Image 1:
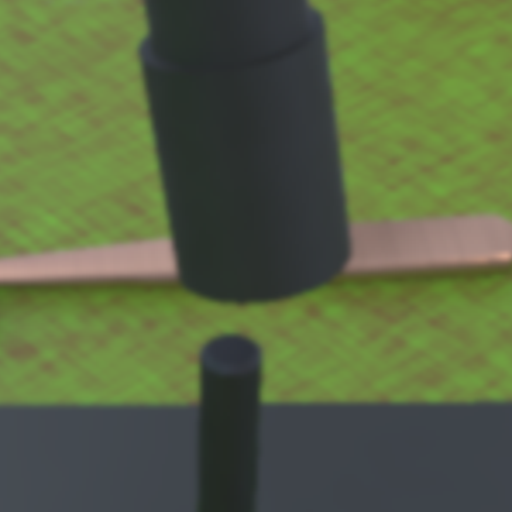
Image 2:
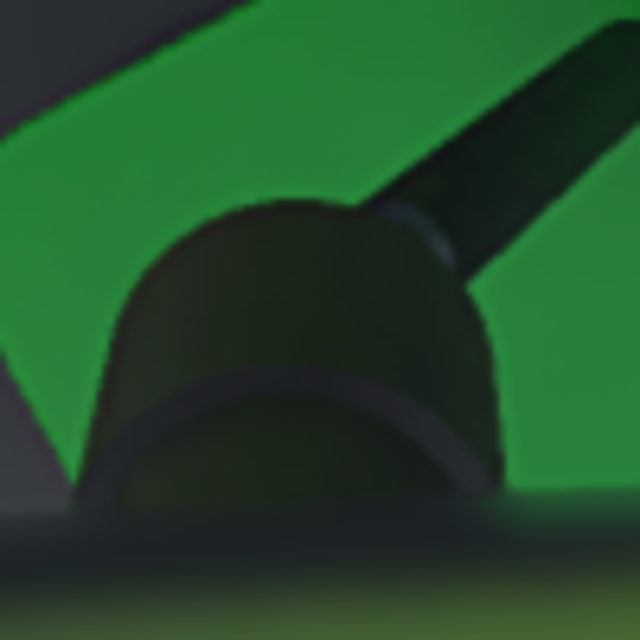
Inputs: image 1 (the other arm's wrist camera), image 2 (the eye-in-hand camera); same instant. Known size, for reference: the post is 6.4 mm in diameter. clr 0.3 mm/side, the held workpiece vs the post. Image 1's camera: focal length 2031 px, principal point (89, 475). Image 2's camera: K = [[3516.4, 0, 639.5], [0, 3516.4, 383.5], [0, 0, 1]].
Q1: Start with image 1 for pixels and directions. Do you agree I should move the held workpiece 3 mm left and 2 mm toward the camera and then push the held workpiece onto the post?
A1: Not yet. Tilt the held workpiece's back end 10° right and 10° toward the camera, pivoting on its leading end. Then make that move, and push it straight on.
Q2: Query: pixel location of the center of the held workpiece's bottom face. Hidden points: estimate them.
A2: (264, 263)
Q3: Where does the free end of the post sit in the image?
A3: (231, 348)
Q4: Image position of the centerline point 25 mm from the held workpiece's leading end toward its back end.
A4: (228, 22)
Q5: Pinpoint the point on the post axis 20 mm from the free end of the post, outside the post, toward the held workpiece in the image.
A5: (237, 185)
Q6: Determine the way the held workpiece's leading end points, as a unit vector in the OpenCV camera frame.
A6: [0.18, 0.83, 0.53]
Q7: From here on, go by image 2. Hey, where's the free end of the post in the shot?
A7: (382, 271)
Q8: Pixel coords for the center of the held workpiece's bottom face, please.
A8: (301, 384)
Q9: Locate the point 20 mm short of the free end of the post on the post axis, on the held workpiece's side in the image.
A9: (270, 364)
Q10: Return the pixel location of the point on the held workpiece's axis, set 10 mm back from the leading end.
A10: (296, 459)
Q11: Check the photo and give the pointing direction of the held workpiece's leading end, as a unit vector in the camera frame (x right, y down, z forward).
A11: [-0.07, -0.31, 0.95]
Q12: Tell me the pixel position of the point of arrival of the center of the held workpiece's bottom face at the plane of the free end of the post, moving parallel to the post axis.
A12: (350, 341)
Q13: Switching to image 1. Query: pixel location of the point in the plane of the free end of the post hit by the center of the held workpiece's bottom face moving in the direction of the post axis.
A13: (261, 334)
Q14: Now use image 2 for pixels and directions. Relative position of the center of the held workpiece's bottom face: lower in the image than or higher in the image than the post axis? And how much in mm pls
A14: Lower, 3 mm
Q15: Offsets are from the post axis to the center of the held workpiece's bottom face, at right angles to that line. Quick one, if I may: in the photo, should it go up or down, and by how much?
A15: Up, 3 mm
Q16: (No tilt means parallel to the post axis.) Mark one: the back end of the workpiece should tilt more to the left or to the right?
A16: left
